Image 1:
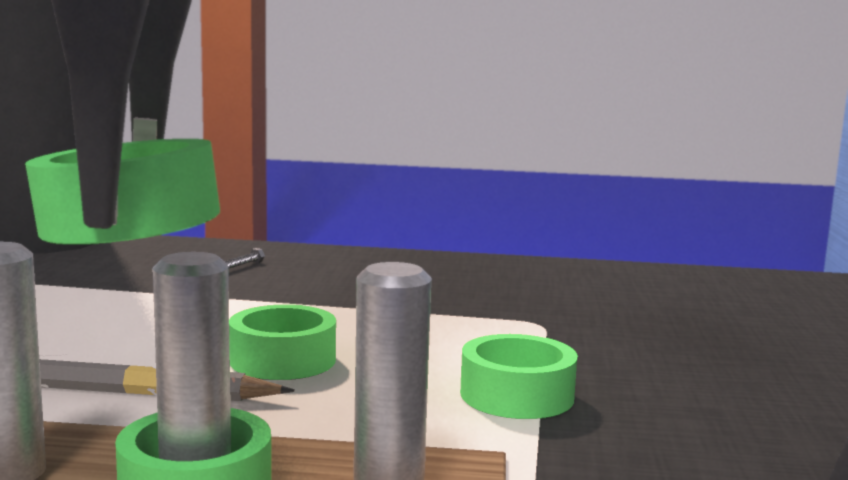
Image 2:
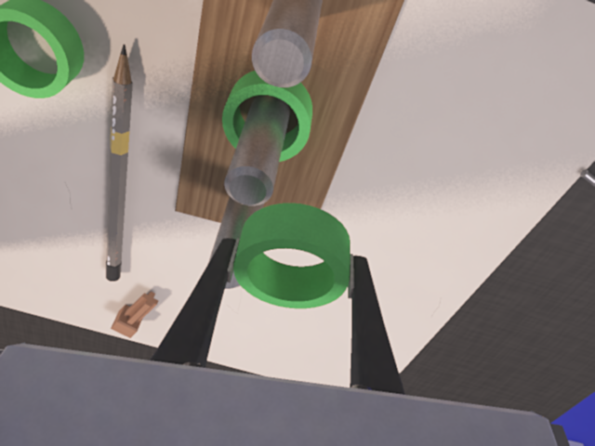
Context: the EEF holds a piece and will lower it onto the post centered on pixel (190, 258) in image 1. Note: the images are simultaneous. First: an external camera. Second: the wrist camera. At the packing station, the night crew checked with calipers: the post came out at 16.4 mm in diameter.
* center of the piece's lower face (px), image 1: (131, 222)
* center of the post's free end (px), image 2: (247, 190)
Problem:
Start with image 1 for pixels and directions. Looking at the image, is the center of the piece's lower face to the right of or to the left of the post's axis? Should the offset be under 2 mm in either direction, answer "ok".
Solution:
left
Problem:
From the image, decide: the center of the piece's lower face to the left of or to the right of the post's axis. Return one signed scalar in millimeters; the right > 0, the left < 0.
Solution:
-12
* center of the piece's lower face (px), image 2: (296, 240)
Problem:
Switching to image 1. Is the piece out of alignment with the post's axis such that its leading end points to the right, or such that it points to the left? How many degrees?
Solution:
right, 6 degrees
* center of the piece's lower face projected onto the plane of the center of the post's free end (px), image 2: (299, 217)
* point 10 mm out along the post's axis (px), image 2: (242, 209)
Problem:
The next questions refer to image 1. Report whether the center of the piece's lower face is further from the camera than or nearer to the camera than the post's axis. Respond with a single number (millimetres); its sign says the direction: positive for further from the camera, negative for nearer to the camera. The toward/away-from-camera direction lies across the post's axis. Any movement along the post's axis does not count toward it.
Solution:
-16
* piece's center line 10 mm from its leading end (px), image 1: (124, 173)
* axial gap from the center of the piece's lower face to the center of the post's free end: 12 mm
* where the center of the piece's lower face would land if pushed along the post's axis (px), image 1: (133, 279)
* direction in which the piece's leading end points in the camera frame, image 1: [0.08, 0.97, 0.23]
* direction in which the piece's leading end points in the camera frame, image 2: [0.11, -0.73, 0.68]
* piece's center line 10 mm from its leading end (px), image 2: (292, 265)
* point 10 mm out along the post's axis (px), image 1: (189, 214)
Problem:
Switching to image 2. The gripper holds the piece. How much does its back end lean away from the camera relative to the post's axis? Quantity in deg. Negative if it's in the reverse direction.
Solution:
7
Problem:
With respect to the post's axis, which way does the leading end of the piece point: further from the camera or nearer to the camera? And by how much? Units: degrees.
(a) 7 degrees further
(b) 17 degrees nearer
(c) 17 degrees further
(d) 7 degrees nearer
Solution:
d
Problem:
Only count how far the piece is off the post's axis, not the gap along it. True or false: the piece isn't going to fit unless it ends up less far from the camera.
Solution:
True
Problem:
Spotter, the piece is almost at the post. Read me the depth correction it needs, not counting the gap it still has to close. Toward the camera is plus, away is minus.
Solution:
+7 mm
